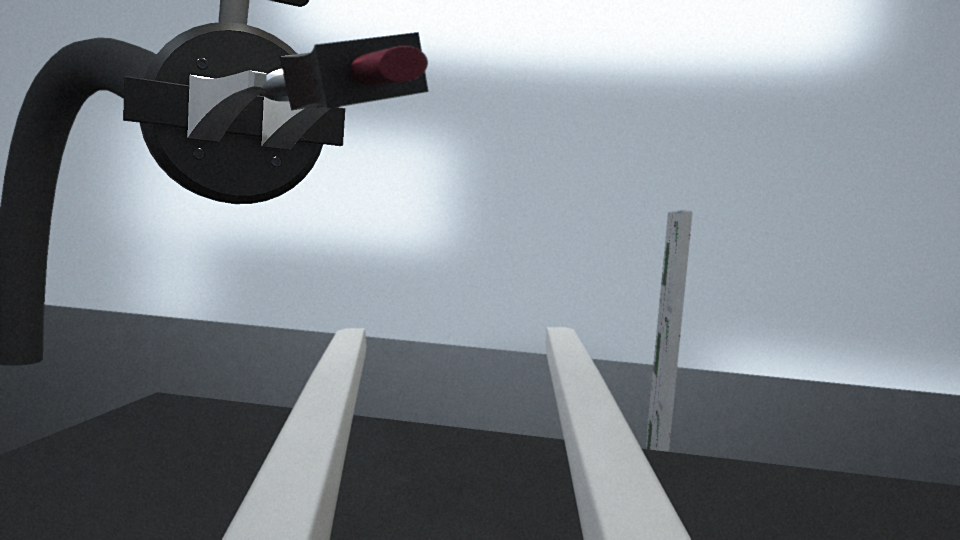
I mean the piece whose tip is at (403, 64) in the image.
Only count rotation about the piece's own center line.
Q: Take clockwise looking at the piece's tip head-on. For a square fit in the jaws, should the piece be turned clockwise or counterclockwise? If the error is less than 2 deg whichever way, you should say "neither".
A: Clockwise
